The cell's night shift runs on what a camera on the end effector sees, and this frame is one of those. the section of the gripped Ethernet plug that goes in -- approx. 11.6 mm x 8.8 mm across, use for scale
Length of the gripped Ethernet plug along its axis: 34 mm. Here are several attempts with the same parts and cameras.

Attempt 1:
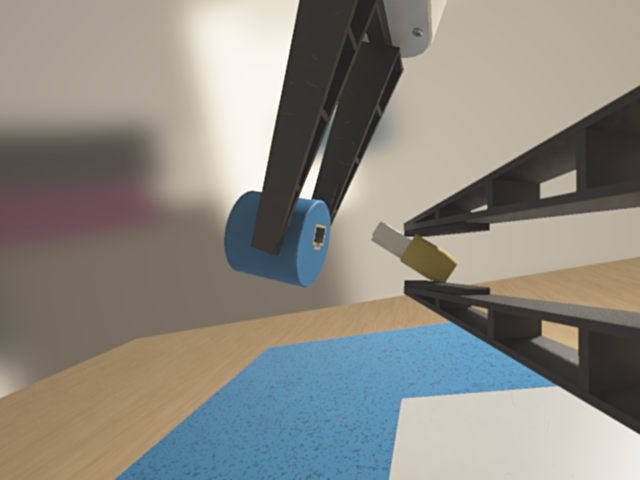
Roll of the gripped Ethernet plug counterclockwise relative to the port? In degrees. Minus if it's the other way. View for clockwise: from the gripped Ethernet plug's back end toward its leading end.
0

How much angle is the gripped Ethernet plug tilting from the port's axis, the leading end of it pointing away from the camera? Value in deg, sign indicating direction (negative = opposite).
+2

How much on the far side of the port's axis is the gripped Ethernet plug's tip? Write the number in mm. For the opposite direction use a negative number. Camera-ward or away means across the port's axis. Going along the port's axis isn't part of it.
-1.1

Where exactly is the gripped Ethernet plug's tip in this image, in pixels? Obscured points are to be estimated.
(378, 229)

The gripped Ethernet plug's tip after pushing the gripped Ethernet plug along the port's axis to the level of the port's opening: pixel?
(321, 219)

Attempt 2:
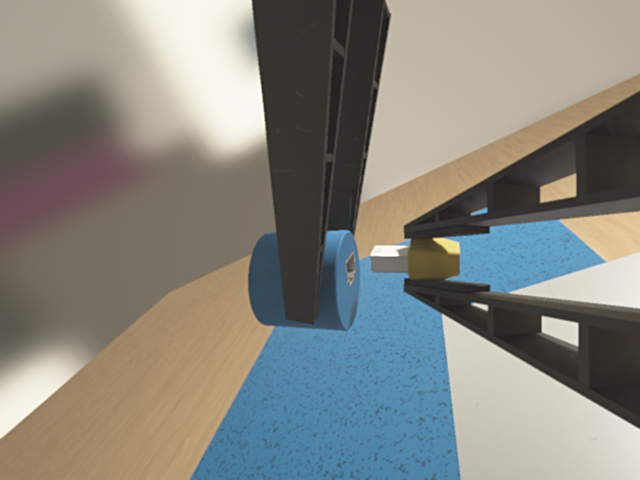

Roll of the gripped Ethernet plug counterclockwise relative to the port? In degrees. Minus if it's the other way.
+3

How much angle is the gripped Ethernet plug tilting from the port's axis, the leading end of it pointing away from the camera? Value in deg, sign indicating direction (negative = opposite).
0

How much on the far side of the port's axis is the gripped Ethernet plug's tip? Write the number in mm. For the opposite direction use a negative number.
+12.3

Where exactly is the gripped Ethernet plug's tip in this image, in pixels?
(372, 258)

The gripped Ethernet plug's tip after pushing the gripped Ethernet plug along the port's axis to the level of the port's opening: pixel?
(357, 258)

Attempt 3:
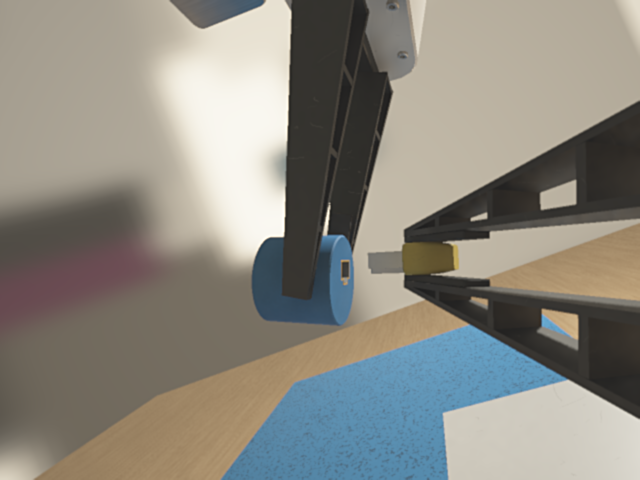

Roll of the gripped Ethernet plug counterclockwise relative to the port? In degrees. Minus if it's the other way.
-1

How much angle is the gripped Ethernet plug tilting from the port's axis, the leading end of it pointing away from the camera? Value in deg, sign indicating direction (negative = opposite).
+8

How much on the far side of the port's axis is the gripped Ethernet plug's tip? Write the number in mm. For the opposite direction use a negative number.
-0.4

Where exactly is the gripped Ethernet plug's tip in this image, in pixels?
(372, 260)

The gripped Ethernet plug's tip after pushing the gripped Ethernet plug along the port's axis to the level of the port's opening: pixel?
(345, 260)

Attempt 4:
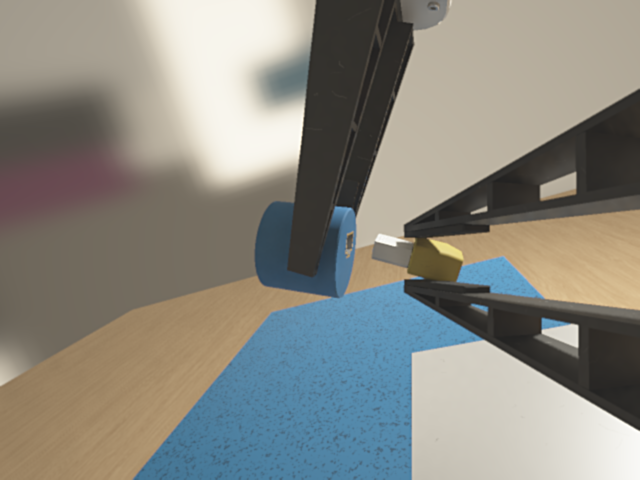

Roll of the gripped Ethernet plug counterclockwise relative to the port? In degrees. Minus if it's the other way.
+8

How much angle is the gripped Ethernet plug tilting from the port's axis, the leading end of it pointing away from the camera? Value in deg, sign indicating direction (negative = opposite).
-3

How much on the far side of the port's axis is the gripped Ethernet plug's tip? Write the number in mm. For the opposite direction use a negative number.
-3.5

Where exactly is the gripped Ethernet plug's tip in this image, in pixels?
(375, 244)

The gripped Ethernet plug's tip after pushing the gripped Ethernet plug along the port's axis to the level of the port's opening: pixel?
(348, 241)
